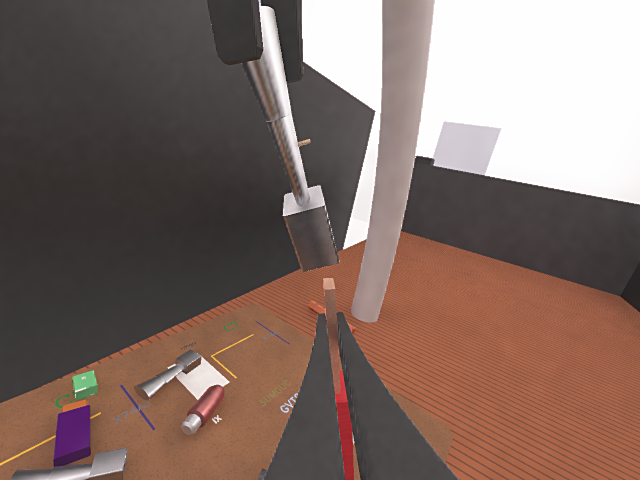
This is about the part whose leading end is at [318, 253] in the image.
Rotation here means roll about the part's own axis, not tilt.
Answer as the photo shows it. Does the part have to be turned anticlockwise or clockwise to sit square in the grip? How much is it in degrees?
20° clockwise

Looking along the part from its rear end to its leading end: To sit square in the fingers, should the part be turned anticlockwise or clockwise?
clockwise

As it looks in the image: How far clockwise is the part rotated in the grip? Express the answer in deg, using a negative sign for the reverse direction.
-20

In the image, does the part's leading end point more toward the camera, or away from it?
away
